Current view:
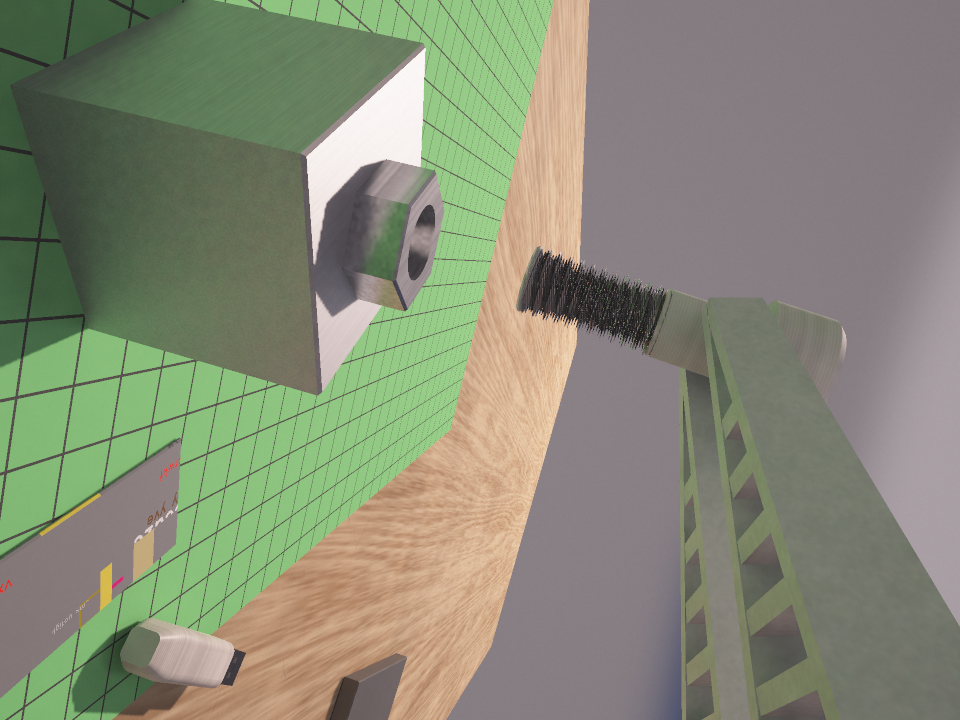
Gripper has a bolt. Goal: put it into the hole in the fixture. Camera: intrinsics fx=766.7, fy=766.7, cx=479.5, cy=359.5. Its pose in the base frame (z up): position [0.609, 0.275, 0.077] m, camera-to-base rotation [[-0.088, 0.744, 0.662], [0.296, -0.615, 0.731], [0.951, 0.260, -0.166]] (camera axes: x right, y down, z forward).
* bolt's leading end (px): (527, 278)
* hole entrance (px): (421, 243)
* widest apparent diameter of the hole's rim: 78 px
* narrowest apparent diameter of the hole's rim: 21 px
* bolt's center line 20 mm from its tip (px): (664, 324)
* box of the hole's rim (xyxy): [407, 204, 435, 280]
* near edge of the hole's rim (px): (411, 240)
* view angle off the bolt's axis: 84 degrees
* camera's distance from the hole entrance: 11.2 cm
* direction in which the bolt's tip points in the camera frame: [-0.93, -0.33, 0.13]
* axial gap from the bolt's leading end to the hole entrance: 16.2 mm
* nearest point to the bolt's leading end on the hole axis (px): (529, 270)
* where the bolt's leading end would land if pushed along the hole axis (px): (418, 250)
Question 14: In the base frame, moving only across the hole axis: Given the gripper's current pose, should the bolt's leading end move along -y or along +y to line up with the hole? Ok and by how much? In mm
1.4 mm +y
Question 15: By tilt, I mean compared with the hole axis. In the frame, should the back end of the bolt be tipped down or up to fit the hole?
up
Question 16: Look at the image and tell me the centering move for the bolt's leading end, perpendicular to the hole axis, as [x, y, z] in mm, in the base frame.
[-0.5, 1.4, 0.0]
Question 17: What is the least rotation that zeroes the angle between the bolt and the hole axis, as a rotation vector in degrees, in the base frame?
[-1, -4, 0]
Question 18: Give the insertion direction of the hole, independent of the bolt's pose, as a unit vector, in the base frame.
[0.00, 0.00, -1.00]
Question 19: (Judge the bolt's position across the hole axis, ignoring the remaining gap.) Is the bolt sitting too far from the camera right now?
No
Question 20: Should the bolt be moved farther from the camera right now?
Yes
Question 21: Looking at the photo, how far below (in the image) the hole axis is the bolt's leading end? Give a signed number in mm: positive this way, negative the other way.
1.2
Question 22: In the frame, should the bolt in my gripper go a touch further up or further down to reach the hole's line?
up
